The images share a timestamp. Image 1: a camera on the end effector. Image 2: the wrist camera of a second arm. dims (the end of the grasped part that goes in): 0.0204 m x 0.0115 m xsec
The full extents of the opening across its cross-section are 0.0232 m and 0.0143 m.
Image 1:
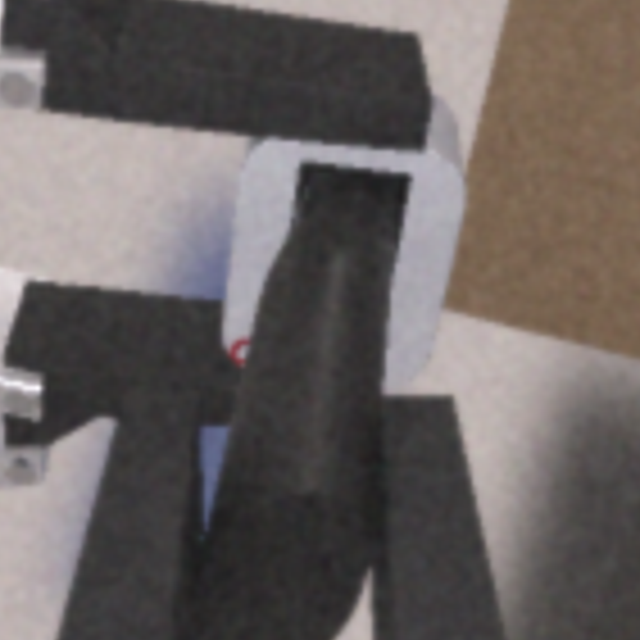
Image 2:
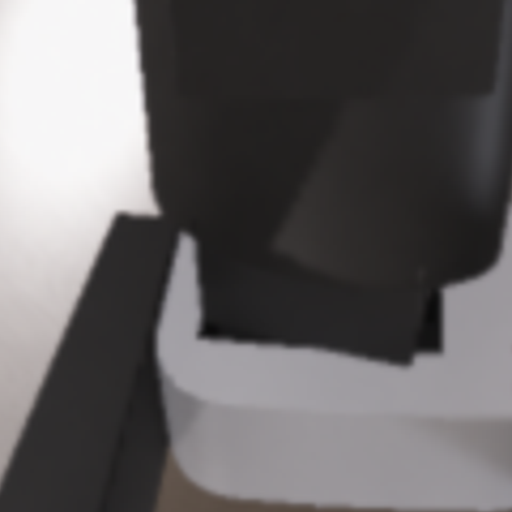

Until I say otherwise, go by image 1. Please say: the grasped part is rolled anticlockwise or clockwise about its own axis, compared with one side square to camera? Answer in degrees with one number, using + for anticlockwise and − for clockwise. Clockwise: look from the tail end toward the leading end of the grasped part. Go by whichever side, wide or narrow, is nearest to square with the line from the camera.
-11
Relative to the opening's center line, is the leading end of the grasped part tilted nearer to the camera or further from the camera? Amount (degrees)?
0 degrees
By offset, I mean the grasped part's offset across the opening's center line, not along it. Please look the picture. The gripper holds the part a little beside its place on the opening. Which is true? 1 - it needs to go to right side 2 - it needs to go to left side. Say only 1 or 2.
1
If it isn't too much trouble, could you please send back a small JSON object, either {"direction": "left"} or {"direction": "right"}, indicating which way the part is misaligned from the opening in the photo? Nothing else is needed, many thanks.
{"direction": "left"}
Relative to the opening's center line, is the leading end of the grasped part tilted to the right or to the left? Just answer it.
right
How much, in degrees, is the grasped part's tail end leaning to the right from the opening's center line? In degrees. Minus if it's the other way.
-3
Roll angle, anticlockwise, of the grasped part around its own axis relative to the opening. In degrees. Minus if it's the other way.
-11
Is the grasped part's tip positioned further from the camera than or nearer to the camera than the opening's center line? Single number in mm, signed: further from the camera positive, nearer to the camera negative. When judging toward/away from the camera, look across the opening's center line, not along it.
-0.4
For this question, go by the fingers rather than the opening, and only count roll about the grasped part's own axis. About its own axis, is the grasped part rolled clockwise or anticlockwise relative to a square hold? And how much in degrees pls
clockwise, 16 degrees
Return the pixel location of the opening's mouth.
(344, 242)
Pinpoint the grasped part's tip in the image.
(330, 242)
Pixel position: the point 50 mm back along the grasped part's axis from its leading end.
(284, 534)
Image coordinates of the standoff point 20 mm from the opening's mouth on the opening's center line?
(339, 339)
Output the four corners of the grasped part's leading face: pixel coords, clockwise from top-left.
(312, 169), (395, 196), (346, 308), (268, 284)
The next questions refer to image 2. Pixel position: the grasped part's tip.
(320, 303)
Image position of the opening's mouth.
(324, 294)
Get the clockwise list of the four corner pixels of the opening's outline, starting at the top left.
(217, 234), (442, 248), (443, 356), (195, 339)
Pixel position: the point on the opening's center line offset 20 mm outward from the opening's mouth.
(325, 143)
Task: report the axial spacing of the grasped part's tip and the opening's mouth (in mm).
0.6 mm
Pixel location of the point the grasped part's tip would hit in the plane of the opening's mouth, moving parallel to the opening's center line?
(320, 307)
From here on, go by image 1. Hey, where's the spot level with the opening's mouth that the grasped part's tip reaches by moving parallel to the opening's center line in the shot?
(330, 239)
